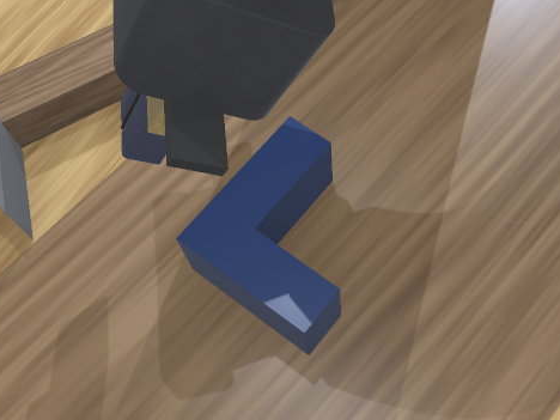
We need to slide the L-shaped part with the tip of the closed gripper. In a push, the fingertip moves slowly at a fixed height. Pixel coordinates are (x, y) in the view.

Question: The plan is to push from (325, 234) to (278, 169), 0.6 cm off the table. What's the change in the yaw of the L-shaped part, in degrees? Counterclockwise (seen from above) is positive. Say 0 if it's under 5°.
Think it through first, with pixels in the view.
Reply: In the view, it goes mostly up.
The center of mass is at (268, 238). Projected to the push's height, it's at (270, 248).
The push's line passes right of the center of mass.
Pushing up, right of the center of mass, turns it counterclockwise.
Answer: 33
